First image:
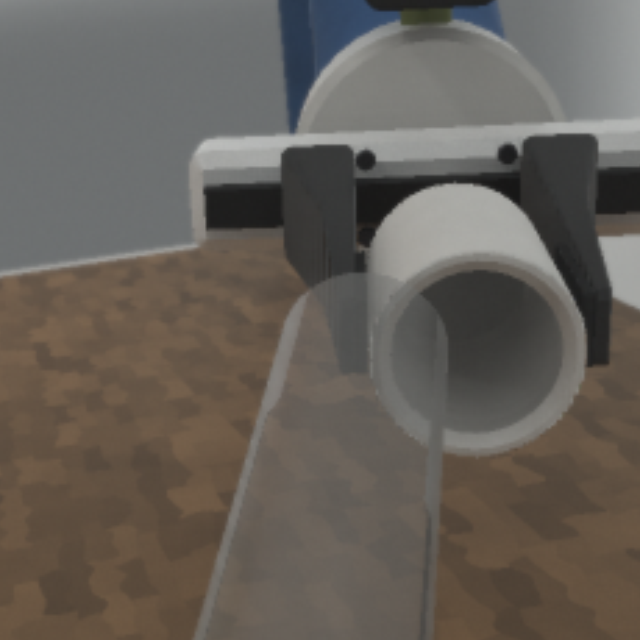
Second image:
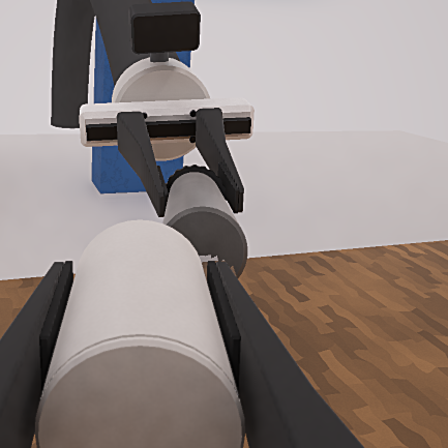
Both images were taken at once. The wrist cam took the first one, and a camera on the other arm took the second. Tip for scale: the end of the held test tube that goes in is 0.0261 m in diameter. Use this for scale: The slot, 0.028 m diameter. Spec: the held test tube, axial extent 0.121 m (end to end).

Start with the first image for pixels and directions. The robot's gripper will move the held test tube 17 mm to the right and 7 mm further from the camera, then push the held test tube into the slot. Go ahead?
No. Swing the held test tube's tail end 6° to the right and 8° nearer to the camera, pivoting on its tip. Then make that move, and push it straight in.
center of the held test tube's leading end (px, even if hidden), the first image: (364, 346)
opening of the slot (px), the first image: (477, 357)
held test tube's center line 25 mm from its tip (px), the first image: (350, 426)
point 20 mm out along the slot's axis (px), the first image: (488, 398)
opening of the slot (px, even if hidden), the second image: (140, 279)
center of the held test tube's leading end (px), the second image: (202, 251)
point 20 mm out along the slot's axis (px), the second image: (140, 250)
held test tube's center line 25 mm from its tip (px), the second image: (199, 233)
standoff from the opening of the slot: 8 mm
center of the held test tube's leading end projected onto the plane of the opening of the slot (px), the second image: (206, 263)
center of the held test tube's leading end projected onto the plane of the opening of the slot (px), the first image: (364, 331)
